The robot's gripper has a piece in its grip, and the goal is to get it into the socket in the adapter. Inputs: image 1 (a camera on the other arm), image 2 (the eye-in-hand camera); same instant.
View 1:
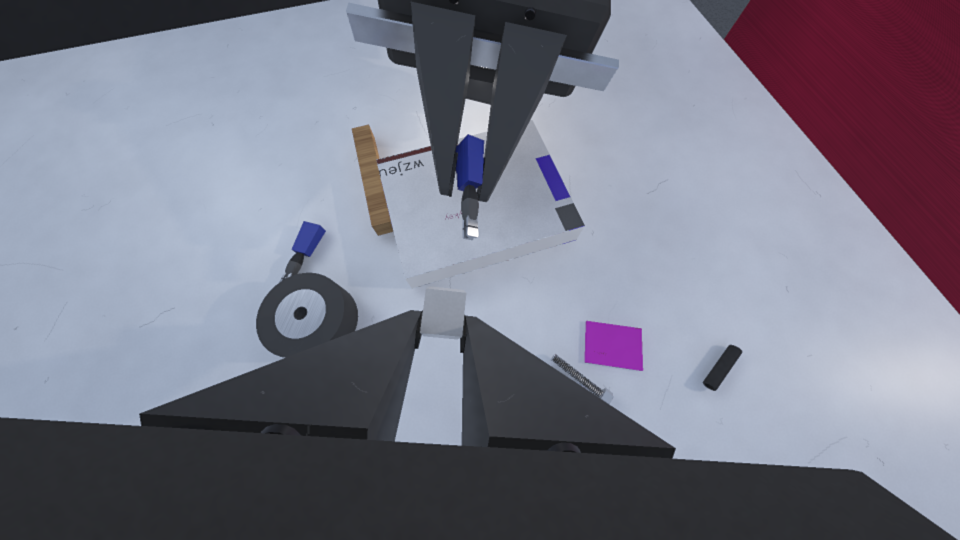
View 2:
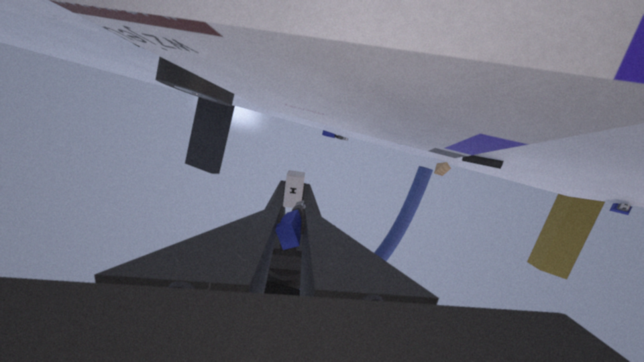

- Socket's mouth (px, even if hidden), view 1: (444, 294)
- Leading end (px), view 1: (470, 238)
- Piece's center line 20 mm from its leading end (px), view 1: (469, 193)
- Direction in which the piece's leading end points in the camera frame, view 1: [0.02, 0.97, -0.24]
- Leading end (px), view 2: (301, 203)
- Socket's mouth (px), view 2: (293, 190)
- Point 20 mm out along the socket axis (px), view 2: (290, 199)
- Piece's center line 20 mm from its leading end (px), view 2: (296, 216)
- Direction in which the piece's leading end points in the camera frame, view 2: [0.06, -0.25, 0.97]
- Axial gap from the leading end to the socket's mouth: 24.2 mm
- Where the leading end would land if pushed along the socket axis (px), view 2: (302, 192)
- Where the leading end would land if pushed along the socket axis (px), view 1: (464, 296)
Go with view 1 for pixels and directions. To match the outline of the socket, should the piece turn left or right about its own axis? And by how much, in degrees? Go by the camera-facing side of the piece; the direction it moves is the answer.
Can't tell exactly from this view: somewhere between 30.0 degrees left and 11.0 degrees right. I'd look again from closer, or from another side.
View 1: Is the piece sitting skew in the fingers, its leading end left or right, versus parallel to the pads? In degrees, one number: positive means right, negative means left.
8.1
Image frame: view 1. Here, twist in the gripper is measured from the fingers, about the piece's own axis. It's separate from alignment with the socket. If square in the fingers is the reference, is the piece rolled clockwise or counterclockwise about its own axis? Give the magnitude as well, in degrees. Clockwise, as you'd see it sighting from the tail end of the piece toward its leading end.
Unclear from this view: probably between 2.0 degrees clockwise and 39.0 degrees counterclockwise. I'd look again from closer, or from another side.
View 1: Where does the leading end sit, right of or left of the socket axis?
Right
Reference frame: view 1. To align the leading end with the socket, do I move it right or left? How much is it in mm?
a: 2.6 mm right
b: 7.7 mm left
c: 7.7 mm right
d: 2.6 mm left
b
